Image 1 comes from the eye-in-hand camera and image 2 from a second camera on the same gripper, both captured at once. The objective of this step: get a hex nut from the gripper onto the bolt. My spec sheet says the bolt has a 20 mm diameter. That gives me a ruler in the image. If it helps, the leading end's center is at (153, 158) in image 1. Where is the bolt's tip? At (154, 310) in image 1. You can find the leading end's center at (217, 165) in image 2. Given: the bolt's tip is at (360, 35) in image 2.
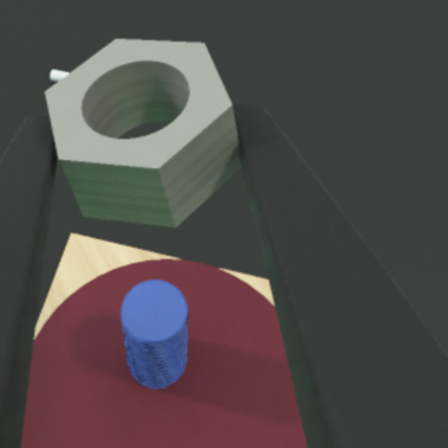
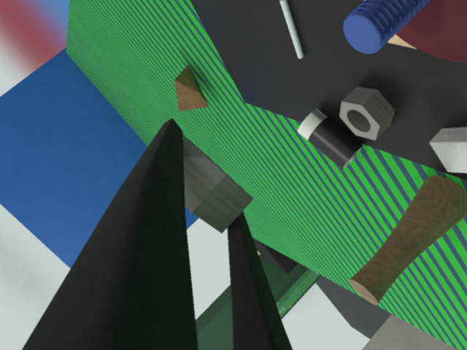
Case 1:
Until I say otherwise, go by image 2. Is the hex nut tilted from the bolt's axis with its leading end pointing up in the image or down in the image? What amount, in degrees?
Up, 5 degrees

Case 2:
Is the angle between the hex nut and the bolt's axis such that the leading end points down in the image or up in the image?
Up

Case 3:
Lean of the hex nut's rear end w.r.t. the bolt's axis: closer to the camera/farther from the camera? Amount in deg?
Farther, 13 degrees

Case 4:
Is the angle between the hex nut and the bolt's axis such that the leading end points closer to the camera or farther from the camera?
Closer
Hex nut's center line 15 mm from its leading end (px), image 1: (137, 105)
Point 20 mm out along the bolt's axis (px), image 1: (152, 281)
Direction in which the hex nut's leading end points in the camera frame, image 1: [0.16, 0.68, 0.72]
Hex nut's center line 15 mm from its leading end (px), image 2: (190, 195)
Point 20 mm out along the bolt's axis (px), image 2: (329, 64)
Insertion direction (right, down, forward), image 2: [0.71, -0.67, 0.23]
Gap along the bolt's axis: 84 mm
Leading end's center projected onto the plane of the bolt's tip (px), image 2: (362, 31)
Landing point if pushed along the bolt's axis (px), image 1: (160, 316)
